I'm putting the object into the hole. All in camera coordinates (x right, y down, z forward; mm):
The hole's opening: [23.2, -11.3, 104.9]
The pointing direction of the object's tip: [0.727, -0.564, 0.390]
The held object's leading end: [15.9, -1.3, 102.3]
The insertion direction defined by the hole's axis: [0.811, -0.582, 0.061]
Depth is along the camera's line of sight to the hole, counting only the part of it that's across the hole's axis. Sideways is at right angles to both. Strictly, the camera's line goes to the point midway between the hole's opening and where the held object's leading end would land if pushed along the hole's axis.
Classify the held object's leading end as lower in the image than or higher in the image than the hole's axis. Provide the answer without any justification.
lower

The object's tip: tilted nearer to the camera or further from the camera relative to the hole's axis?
further

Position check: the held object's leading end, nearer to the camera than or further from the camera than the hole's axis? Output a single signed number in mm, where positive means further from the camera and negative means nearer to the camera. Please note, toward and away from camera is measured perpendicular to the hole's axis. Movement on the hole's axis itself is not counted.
-2
